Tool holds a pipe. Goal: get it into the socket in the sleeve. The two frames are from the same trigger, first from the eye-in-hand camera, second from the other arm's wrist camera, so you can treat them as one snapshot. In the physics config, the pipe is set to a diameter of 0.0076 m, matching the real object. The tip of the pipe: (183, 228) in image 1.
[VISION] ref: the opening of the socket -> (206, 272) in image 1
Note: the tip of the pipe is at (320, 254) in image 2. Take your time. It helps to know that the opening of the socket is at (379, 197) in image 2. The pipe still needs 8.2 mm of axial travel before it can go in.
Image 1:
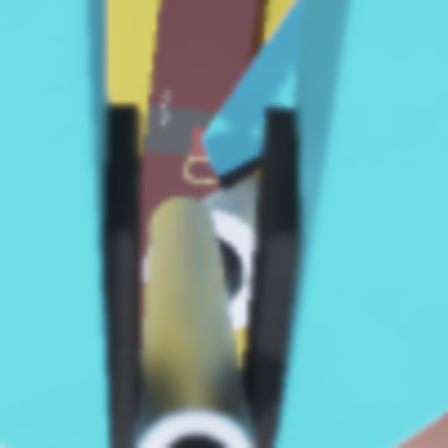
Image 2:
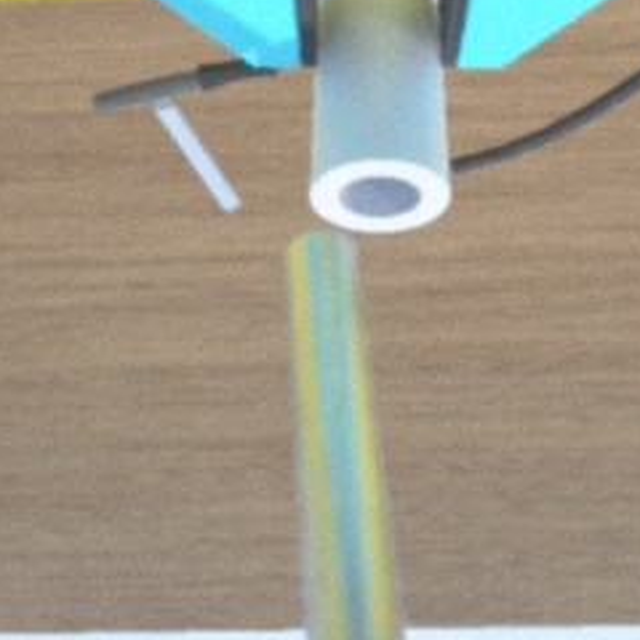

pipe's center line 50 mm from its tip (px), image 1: (187, 312)
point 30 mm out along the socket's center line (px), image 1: (139, 326)
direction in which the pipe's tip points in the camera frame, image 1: [-0.01, -0.22, 0.98]
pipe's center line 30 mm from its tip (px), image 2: (347, 542)
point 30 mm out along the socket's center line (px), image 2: (382, 482)
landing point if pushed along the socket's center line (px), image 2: (322, 185)
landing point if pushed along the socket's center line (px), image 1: (199, 217)
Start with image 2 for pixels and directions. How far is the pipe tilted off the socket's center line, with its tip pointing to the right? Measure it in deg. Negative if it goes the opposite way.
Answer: -6.0
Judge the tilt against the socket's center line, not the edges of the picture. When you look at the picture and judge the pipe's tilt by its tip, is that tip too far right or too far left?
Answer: The tip is too far left.
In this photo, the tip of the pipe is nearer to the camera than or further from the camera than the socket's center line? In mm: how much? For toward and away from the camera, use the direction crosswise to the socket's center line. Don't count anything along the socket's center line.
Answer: nearer, 2 mm
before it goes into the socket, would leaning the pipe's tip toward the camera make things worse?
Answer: no
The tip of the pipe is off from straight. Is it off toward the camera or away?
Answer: away
